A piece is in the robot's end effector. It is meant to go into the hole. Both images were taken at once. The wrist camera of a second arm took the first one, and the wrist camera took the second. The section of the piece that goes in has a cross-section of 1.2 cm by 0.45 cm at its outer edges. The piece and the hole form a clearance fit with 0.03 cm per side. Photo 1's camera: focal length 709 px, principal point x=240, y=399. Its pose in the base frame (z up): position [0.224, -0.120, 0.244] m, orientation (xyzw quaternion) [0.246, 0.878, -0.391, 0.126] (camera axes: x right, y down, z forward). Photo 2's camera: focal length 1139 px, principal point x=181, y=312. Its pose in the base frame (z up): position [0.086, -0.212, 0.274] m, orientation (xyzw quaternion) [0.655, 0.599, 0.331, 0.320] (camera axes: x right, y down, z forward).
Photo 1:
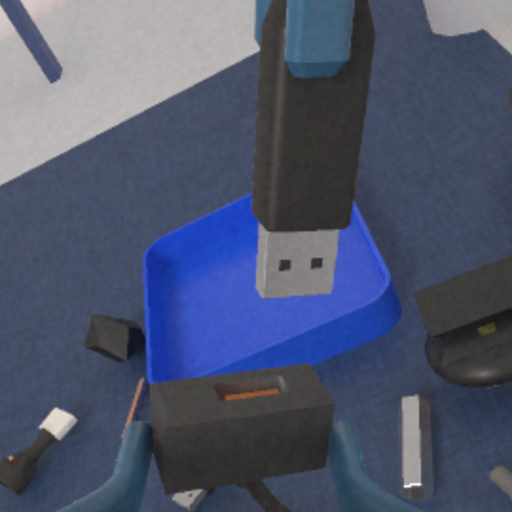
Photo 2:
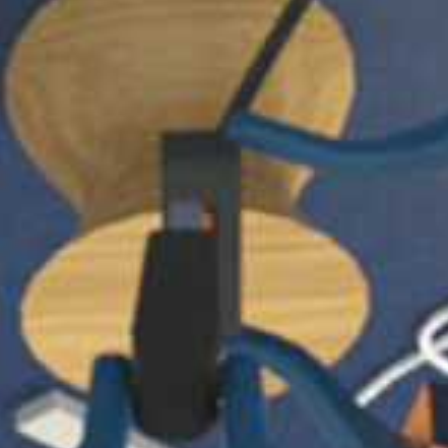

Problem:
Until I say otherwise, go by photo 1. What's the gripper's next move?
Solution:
Tilt the piece's back end 2.8° closer to the camera, pivoting on its tip. Shift the piece 5.8 mm left and 4.9 mm closer to the camera. Then slide it straight in.
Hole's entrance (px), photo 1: x=251, y=387
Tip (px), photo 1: x=293, y=291
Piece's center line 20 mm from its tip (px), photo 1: x=304, y=168
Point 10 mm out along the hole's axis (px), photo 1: x=254, y=338
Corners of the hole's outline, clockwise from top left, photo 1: x=212, y=384, x=280, y=375, x=290, y=391, x=219, y=401
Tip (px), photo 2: x=186, y=242
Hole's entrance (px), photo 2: x=201, y=243
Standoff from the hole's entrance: 16.7 mm
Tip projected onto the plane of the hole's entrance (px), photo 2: x=184, y=200
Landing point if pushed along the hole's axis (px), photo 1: x=285, y=374

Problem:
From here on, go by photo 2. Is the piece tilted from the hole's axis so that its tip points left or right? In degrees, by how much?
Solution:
2.7° right

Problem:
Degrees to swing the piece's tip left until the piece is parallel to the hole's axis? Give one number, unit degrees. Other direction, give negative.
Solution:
2.7
